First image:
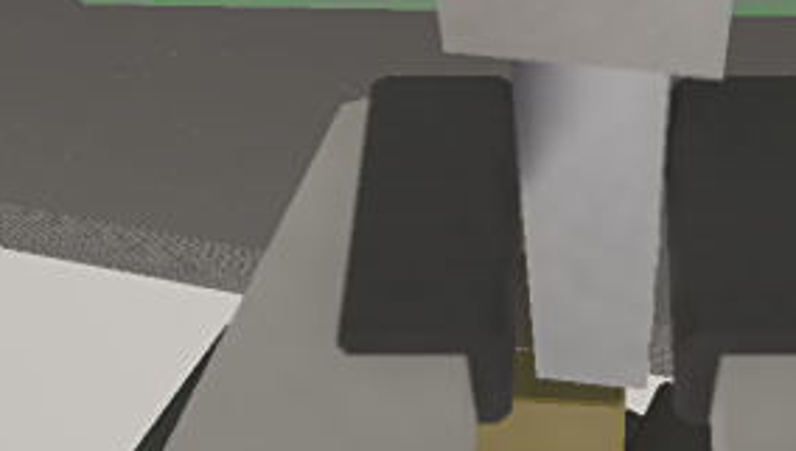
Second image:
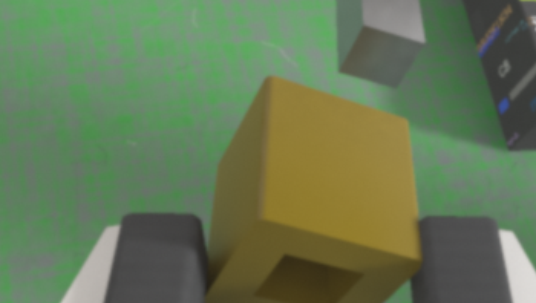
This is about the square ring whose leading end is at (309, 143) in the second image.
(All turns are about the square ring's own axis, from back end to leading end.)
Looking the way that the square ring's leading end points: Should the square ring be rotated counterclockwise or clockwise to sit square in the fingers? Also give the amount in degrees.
counterclockwise, 24°

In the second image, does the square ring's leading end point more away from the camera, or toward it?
away
